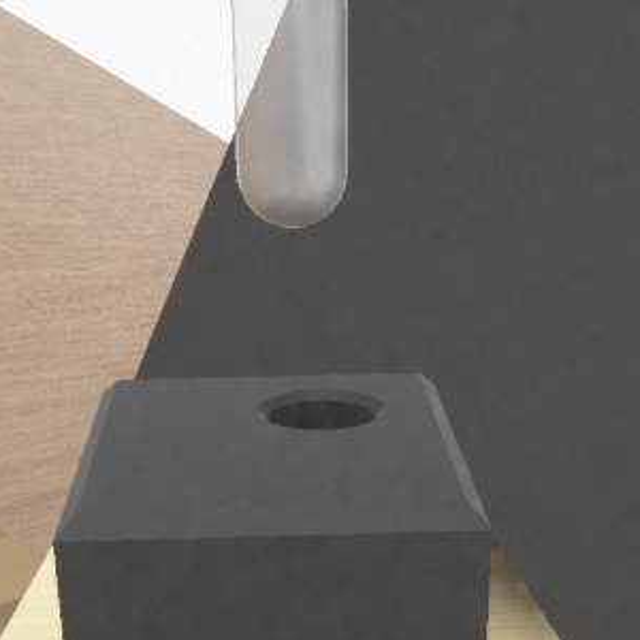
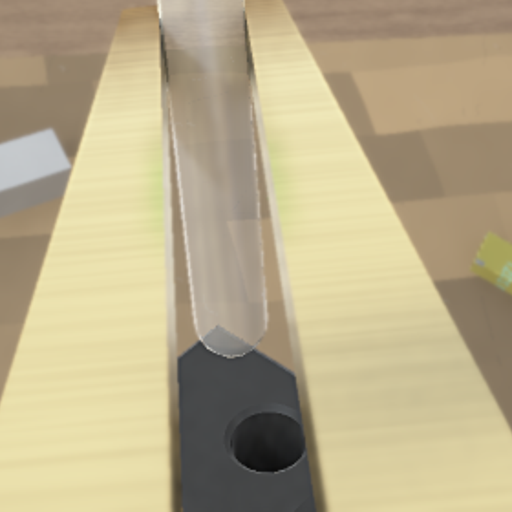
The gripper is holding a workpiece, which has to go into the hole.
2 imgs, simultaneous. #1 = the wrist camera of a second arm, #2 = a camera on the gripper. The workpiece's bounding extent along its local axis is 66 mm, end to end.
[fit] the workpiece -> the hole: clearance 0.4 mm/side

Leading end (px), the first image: (293, 226)
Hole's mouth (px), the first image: (321, 408)
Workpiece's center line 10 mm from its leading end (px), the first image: (290, 97)
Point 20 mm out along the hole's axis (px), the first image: (318, 177)
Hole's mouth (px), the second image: (267, 437)
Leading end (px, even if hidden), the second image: (233, 345)
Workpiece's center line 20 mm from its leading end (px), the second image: (221, 216)
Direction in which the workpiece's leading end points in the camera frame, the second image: [0.08, 0.88, 0.47]
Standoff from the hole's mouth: 16.5 mm
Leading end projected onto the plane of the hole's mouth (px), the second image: (242, 440)
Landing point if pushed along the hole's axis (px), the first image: (297, 418)
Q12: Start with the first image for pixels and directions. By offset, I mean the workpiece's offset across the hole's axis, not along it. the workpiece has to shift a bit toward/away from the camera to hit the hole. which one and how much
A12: away, 2.6 mm
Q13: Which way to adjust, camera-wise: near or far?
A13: Far.
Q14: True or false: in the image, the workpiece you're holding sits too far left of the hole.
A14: True
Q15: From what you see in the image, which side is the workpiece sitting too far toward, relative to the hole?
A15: The left
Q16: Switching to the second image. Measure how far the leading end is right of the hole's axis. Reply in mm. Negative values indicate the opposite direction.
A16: -3.3
